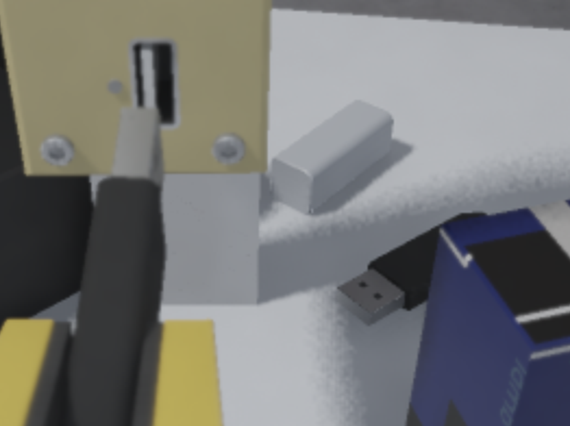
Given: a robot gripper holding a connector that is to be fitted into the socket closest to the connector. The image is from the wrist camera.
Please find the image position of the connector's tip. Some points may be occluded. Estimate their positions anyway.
[144, 140]
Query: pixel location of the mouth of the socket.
[154, 85]
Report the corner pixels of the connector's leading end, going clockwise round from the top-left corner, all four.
[121, 105], [158, 106], [165, 172], [130, 170]
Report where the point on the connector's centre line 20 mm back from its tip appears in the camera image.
[126, 273]
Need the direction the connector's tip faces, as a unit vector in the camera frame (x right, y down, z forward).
[0.07, -0.84, 0.54]
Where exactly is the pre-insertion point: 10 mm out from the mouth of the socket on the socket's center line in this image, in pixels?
[150, 126]
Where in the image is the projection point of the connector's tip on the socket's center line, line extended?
[149, 142]
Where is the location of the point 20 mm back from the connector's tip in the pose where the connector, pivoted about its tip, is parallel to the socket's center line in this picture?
[133, 243]
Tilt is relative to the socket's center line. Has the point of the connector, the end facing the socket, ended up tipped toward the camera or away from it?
Toward the camera
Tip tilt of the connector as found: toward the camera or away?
As found, the tip is tilted 14.8° toward the camera.
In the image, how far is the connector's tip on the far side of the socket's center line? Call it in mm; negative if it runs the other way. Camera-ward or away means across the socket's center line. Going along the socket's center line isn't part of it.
-0.2
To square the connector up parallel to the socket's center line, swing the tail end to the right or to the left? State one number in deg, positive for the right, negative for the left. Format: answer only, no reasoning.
1.3
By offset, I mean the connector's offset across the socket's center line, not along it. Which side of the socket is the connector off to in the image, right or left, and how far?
Left, 0.7 mm
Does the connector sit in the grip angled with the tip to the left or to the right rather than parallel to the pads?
right
